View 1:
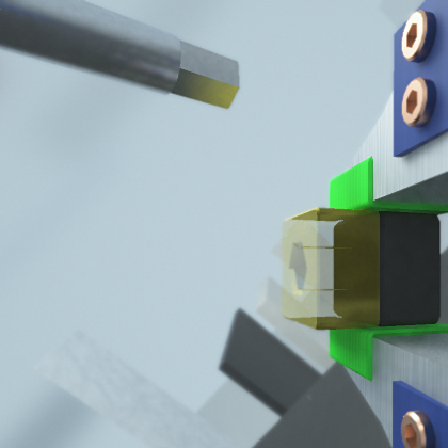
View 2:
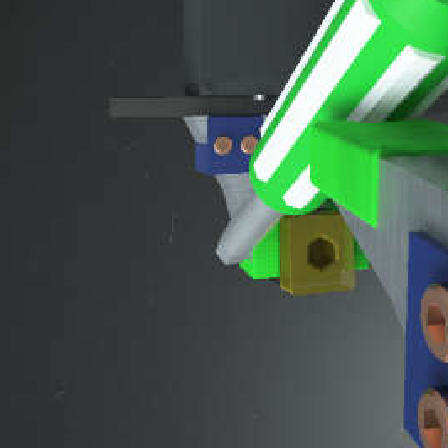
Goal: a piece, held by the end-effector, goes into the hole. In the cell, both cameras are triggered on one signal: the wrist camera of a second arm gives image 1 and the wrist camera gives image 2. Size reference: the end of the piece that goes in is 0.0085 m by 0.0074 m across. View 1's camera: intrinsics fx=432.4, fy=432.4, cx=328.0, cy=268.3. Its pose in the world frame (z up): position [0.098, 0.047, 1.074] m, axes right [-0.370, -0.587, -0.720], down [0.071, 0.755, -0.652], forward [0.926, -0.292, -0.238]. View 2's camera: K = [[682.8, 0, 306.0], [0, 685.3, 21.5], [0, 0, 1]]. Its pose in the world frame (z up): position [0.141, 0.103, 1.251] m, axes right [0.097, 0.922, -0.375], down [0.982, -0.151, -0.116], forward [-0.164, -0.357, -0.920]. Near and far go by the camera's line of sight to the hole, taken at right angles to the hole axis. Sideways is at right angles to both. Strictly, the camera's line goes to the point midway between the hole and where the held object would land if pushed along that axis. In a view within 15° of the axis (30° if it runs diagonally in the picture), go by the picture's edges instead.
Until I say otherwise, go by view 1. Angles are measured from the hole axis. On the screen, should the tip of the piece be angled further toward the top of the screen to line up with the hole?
Yes
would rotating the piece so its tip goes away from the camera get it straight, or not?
no
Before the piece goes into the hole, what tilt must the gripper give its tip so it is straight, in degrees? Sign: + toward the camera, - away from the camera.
+19.8°
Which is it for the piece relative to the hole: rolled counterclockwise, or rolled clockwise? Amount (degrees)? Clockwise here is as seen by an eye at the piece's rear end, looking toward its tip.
clockwise, 24.0 deg
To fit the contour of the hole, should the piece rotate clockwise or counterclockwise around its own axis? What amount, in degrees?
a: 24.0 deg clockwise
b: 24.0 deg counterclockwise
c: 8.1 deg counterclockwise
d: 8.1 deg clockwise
b
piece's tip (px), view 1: (229, 85)
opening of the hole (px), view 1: (297, 268)
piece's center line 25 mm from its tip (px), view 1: (49, 26)
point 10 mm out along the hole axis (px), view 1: (242, 268)
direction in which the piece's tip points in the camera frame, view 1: [0.74, 0.01, 0.67]
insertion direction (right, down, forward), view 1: [0.93, 0.00, 0.37]
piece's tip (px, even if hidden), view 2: (231, 249)
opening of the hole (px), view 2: (322, 253)
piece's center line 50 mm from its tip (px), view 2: (278, 188)
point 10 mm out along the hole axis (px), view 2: (335, 257)
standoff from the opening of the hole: 13.1 mm
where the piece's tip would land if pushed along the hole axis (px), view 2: (221, 243)
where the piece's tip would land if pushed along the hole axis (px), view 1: (305, 97)
